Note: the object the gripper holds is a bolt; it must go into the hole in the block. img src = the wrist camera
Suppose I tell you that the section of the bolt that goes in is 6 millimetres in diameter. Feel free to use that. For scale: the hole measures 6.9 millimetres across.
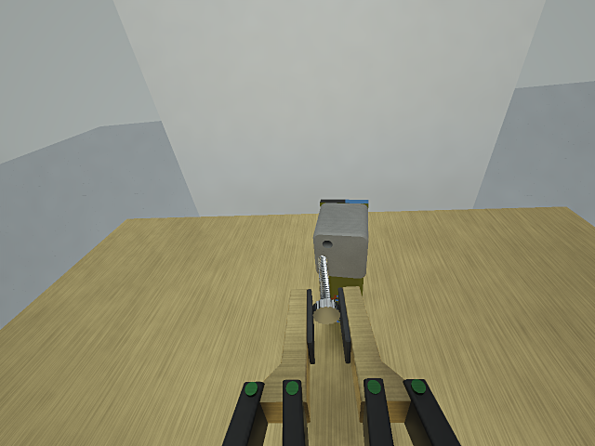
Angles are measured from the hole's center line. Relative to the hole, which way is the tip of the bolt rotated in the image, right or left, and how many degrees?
Left, 10 degrees
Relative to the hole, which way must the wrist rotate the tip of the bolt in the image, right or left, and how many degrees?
Right, 10 degrees
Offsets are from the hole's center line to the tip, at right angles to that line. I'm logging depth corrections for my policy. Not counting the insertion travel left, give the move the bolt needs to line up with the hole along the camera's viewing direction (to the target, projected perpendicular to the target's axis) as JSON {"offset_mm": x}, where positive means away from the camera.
{"offset_mm": -6.6}
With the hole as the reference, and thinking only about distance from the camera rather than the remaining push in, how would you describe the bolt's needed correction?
Closer to the camera
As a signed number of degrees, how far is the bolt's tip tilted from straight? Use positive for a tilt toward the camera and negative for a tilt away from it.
-5°
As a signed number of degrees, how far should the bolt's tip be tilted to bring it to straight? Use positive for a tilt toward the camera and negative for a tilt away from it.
+5°
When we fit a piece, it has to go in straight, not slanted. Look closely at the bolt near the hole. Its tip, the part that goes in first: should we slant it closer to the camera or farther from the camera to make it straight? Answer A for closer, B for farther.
A
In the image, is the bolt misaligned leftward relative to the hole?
Yes
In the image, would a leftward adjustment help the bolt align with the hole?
No
